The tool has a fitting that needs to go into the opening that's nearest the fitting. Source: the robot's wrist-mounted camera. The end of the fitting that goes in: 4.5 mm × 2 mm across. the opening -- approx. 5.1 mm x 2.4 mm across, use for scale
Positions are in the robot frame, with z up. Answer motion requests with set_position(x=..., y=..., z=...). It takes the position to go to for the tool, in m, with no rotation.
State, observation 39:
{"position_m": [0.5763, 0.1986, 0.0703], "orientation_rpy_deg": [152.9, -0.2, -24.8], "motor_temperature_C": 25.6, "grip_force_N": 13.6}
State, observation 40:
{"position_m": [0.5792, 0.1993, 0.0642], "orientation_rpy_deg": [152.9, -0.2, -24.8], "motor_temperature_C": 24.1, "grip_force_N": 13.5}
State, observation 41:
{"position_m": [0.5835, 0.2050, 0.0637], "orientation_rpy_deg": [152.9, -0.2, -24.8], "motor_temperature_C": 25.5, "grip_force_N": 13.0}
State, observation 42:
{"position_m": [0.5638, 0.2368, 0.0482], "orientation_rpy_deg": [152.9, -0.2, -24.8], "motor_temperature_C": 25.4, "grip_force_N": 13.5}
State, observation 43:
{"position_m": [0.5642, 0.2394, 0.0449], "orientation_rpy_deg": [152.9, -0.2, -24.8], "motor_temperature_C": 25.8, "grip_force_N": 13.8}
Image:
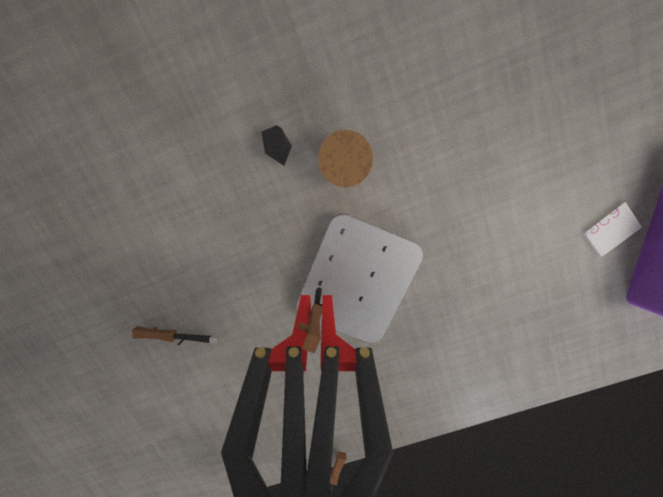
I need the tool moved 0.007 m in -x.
set_position(x=0.5572, y=0.2394, z=0.0449)

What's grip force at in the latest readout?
13.8 N

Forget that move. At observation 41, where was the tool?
[0.5835, 0.2050, 0.0637]
